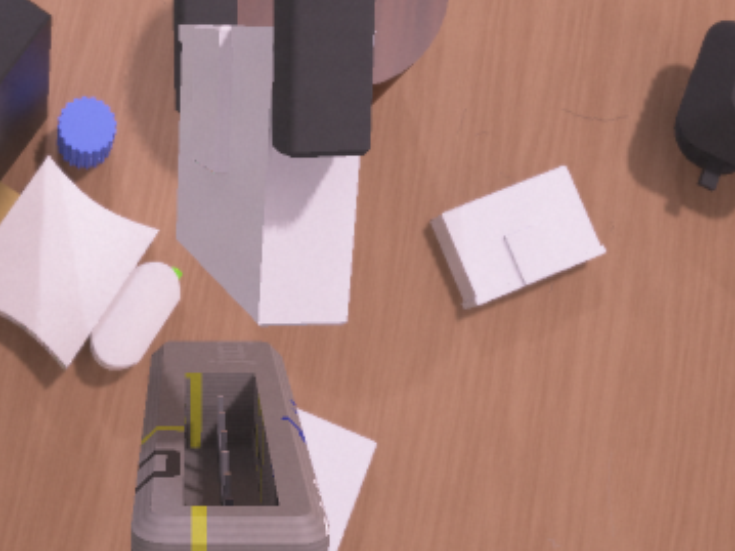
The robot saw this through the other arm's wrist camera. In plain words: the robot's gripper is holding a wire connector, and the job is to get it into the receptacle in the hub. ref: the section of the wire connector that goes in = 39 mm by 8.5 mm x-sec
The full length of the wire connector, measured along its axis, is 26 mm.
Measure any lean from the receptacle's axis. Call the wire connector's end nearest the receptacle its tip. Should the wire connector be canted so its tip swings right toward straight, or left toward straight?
Right
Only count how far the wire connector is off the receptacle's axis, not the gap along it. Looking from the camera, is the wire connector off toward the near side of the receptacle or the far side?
Far side
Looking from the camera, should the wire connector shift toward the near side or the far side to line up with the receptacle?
Near side
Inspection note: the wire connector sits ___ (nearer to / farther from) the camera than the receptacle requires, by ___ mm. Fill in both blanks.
Farther from, 1.5 mm
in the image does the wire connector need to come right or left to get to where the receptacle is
left
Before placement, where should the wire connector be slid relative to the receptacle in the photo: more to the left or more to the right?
It should be slid more to the left.
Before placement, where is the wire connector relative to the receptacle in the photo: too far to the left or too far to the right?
It's too far to the right.
